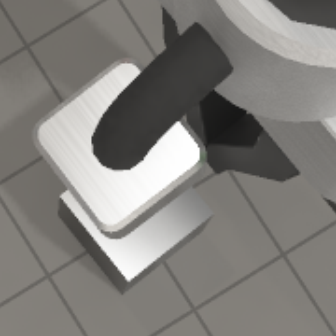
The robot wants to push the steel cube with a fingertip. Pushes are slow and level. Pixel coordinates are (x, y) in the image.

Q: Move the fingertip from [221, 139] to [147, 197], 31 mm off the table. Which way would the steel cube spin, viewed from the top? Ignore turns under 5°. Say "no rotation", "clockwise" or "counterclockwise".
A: no rotation
